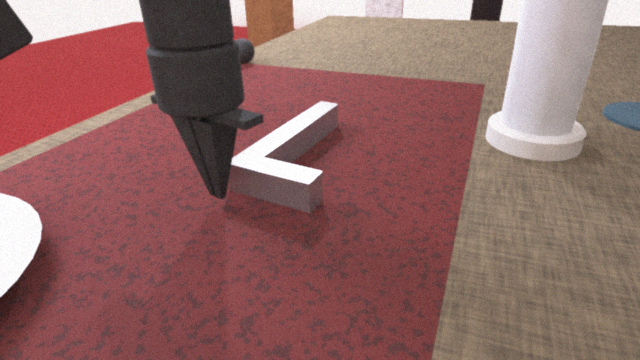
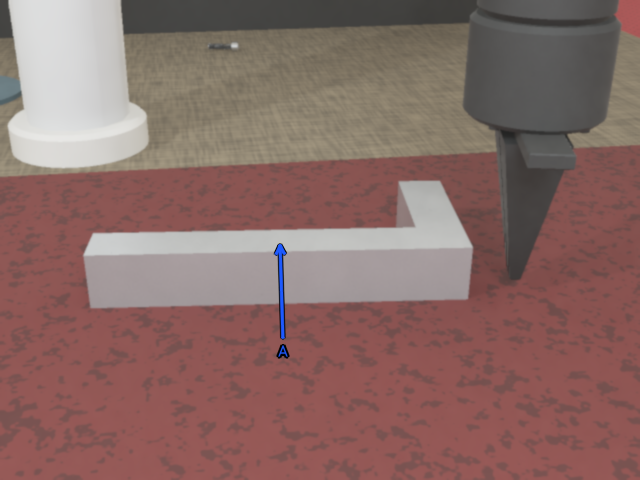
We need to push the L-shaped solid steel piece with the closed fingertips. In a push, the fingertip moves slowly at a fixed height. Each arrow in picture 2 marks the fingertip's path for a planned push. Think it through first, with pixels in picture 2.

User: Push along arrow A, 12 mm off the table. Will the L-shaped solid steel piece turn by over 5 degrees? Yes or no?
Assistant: Center of mass: (320, 255)
Path: (282, 337) to (280, 245)
Looking along the push, its line passes 19 mm left of the center of mass.
Pushing on the left turns it clockwise.
Answer: Yes
